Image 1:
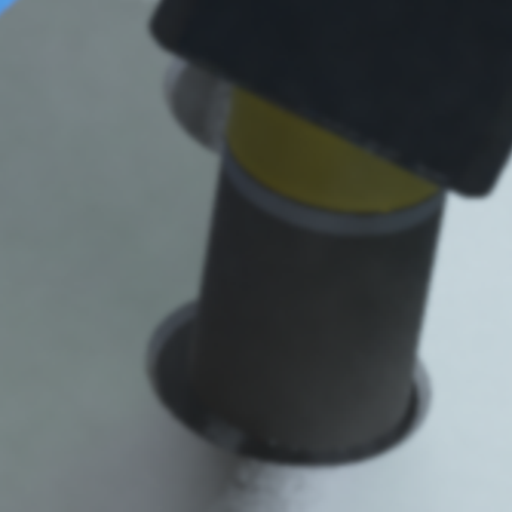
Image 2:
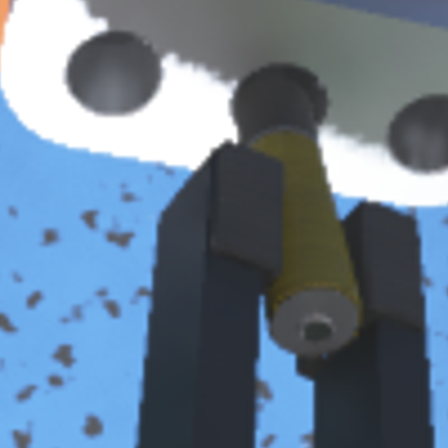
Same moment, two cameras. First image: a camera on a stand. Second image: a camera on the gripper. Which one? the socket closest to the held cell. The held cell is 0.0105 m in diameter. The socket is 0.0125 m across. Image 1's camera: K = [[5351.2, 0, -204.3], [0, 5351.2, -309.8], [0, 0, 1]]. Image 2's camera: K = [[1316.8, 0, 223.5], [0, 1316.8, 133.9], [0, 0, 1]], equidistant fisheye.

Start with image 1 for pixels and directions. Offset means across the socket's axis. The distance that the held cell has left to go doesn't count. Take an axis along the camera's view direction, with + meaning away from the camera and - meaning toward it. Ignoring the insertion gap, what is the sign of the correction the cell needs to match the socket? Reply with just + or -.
+
